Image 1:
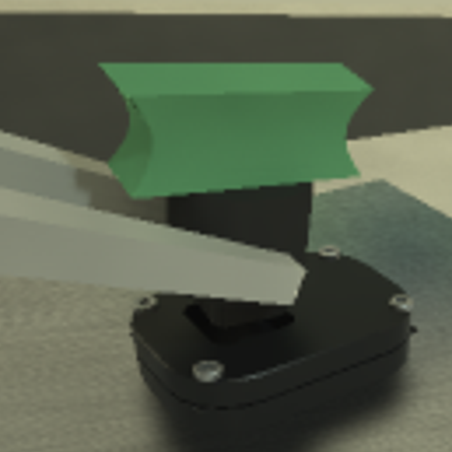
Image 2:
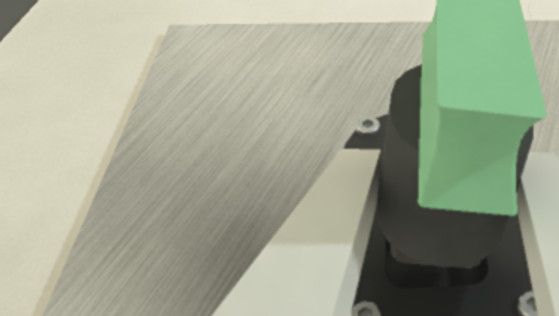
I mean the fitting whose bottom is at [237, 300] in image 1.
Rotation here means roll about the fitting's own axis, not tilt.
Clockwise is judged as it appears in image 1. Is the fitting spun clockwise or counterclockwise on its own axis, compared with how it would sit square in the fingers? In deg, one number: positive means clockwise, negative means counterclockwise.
-2
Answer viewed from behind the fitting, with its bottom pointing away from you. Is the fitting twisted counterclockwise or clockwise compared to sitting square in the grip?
counterclockwise
